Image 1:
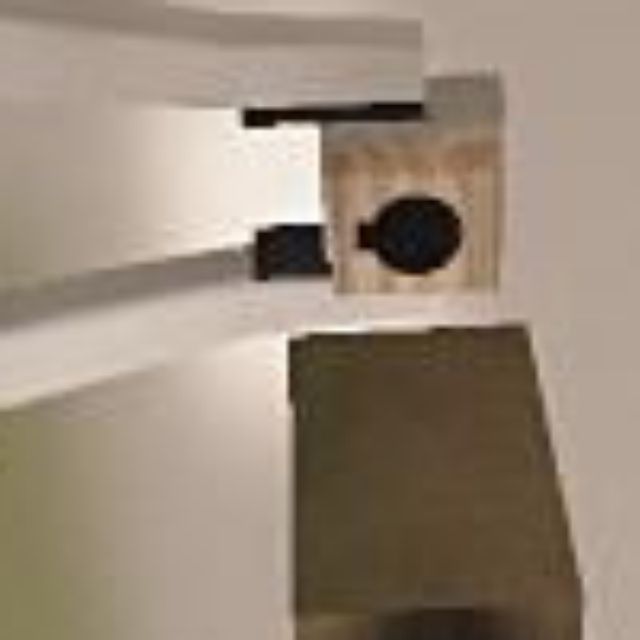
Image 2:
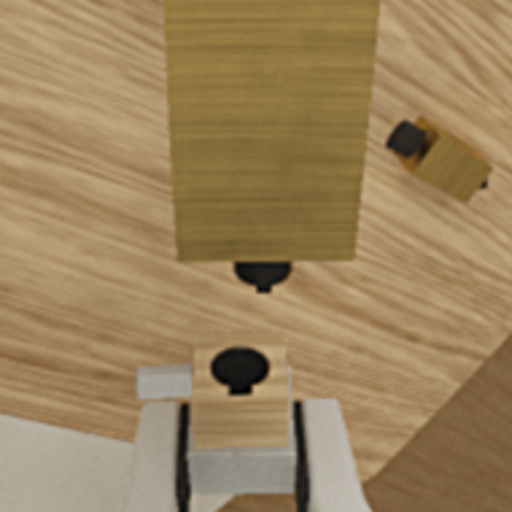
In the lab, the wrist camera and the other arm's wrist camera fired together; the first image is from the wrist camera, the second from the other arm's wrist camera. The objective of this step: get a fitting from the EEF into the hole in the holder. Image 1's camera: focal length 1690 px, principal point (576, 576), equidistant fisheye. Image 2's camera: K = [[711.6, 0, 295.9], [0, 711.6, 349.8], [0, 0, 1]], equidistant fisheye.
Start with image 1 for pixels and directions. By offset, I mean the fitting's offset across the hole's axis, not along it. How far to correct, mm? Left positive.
-2 mm
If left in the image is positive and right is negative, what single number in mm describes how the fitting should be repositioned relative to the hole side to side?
-2 mm
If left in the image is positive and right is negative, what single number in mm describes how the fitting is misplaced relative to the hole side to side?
+2 mm
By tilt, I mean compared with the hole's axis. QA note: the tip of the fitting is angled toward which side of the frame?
Left
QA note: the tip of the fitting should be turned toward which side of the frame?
Right
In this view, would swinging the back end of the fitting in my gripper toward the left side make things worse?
No
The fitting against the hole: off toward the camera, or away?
away
